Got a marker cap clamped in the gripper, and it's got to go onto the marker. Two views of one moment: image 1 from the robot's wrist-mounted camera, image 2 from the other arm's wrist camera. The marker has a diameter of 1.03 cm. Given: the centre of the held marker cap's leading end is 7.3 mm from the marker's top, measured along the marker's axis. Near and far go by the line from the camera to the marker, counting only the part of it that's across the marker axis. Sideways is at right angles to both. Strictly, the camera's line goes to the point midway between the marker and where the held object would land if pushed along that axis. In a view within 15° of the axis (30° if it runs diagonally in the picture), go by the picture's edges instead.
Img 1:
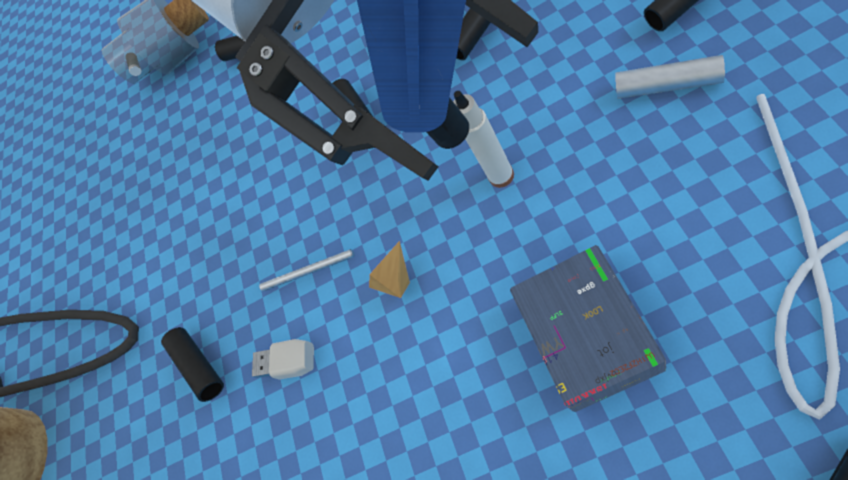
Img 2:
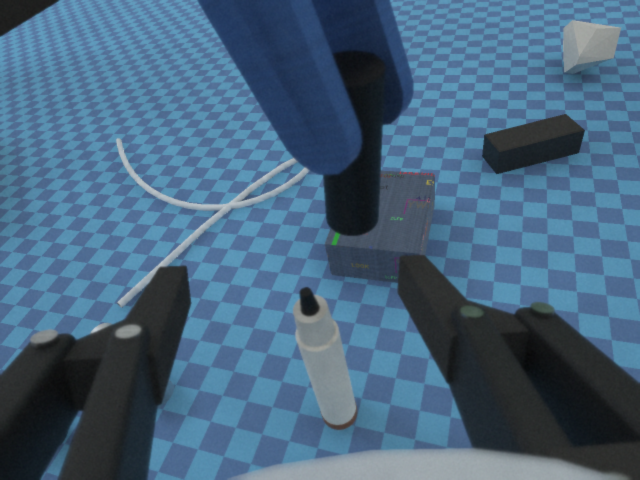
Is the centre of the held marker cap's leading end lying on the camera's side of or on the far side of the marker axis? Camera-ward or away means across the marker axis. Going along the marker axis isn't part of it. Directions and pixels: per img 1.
Camera's side
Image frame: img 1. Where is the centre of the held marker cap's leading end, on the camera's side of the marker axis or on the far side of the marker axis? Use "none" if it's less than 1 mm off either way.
Camera's side
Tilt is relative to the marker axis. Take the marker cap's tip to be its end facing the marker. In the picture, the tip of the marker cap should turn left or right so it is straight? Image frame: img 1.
left
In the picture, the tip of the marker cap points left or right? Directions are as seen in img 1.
right
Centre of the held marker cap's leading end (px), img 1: [452, 132]
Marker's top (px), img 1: [457, 93]
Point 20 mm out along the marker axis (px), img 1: [439, 60]
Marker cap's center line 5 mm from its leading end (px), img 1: [446, 125]
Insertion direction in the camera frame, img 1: [0.37, 0.37, 0.85]
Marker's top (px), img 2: [305, 291]
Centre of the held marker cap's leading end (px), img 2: [352, 217]
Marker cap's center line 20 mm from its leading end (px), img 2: [351, 157]
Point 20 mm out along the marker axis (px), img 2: [289, 236]
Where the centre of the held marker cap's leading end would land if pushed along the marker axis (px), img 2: [355, 236]
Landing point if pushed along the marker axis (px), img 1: [458, 142]
